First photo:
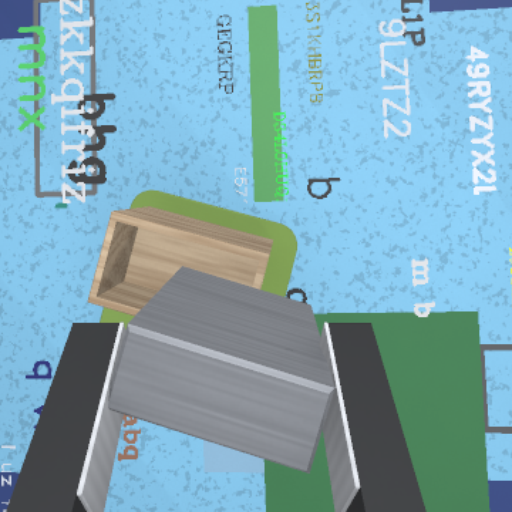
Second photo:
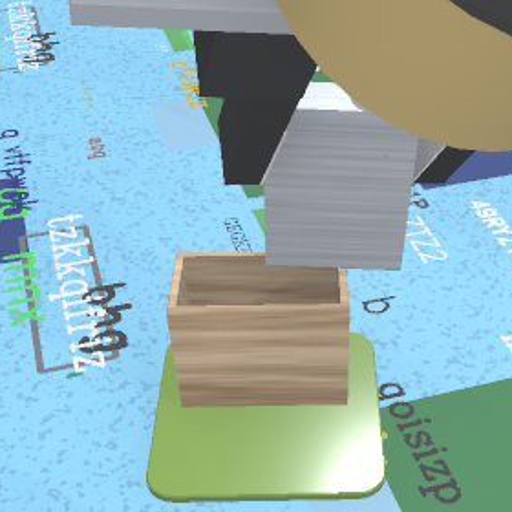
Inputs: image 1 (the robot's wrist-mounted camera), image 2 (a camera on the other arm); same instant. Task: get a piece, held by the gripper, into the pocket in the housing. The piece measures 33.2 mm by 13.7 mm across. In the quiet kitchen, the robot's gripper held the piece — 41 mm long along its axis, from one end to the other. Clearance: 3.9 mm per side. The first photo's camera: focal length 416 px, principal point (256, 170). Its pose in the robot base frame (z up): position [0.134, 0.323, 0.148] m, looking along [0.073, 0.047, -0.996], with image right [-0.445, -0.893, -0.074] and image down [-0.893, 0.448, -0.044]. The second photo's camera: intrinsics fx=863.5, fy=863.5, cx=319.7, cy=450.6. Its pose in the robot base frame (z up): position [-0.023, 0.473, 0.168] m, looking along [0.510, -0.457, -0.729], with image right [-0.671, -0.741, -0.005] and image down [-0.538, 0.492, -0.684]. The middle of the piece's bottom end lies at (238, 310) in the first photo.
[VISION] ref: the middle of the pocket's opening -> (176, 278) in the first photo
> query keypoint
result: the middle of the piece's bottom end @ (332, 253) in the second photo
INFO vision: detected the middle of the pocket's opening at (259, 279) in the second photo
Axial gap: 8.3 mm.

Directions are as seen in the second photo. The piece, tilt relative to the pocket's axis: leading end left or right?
Left

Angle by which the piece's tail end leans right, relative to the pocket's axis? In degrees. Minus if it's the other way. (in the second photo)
3

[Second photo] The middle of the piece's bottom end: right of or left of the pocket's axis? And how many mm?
18.9 mm right

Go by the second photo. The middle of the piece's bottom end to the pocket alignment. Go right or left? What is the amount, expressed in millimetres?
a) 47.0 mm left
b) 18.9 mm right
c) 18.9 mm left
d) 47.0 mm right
c

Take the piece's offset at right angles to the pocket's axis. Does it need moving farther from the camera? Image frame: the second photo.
Yes.

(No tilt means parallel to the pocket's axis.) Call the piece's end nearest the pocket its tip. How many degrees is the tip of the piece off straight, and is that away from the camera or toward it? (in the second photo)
2°, away from the camera

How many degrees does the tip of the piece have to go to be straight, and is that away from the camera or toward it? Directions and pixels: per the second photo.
2°, toward the camera

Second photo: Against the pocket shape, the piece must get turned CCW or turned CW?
CCW

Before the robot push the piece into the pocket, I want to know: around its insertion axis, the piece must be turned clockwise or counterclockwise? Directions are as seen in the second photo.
Counterclockwise

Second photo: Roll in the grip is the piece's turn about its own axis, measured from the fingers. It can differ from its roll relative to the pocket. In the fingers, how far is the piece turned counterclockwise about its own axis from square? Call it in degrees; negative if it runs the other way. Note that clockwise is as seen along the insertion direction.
-15
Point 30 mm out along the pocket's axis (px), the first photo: (137, 311)
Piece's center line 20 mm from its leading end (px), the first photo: (230, 344)
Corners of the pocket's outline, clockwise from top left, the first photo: (116, 221), (259, 260), (239, 338), (96, 296)
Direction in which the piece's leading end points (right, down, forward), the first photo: [0.04, 0.00, 1.00]
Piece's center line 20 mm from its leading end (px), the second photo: (337, 181)
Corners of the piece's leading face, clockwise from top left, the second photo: (270, 236), (395, 241), (397, 270), (268, 265)
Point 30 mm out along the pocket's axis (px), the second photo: (252, 172)
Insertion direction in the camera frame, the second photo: [0.01, 0.68, 0.73]
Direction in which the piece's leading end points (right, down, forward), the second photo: [-0.04, 0.66, 0.75]
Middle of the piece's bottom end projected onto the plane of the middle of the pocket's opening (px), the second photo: (332, 280)
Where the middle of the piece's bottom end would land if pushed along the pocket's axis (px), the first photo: (242, 301)

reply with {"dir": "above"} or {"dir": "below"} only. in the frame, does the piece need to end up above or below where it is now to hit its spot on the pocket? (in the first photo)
{"dir": "above"}

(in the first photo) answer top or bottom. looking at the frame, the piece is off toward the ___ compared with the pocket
bottom
